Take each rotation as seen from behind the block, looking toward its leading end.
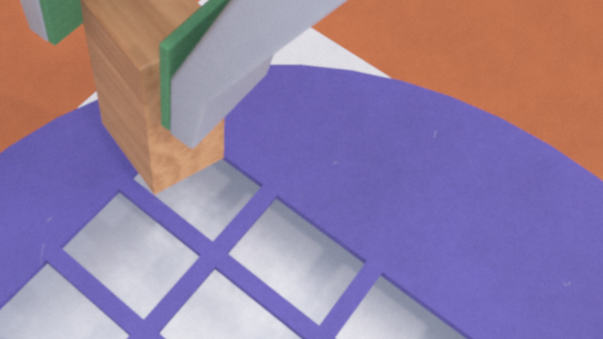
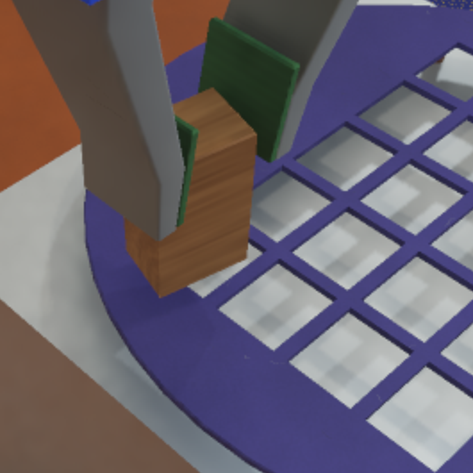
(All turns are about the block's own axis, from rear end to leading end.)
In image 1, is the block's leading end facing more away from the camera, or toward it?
away
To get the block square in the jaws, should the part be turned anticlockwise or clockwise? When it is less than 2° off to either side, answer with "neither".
anticlockwise
